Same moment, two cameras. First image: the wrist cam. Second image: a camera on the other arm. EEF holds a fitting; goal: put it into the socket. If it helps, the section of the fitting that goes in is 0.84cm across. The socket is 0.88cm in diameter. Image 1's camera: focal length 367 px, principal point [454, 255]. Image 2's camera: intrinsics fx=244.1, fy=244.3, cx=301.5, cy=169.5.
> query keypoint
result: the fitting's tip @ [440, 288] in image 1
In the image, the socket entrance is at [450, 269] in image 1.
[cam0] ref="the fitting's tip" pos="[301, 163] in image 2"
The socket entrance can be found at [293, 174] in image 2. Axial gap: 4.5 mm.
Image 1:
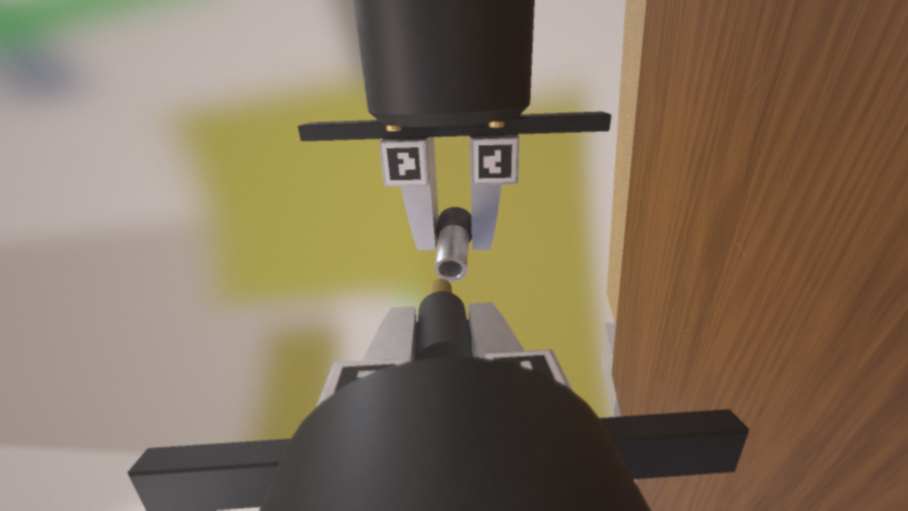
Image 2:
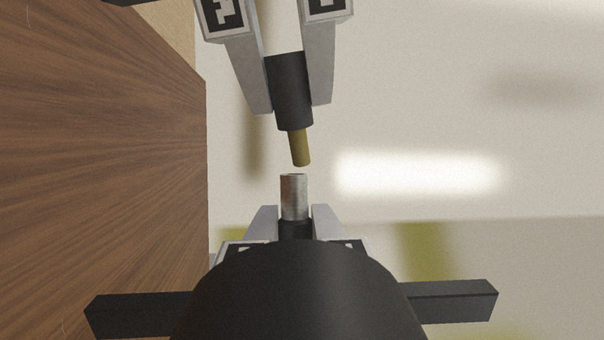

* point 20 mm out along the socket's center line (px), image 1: [446, 311]
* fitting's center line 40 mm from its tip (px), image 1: [443, 351]
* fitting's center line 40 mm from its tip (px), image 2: [286, 72]
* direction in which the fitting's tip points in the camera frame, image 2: [0.15, 0.89, 0.43]
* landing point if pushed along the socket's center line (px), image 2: [302, 172]
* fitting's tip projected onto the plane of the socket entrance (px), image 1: [441, 279]

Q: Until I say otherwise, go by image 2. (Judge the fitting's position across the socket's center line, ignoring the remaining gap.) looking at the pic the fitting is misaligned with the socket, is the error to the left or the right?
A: to the right

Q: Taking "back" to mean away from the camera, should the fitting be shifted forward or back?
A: forward

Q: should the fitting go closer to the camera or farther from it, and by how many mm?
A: closer to the camera, 5.4 mm

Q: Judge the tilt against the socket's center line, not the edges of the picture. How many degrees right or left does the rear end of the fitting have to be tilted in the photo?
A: 7.8° right.

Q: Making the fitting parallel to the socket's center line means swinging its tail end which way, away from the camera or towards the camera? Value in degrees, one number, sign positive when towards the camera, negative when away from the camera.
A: -21.3

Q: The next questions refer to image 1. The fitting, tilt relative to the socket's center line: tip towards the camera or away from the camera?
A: away

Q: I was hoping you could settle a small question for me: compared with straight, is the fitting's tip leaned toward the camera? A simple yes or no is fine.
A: No
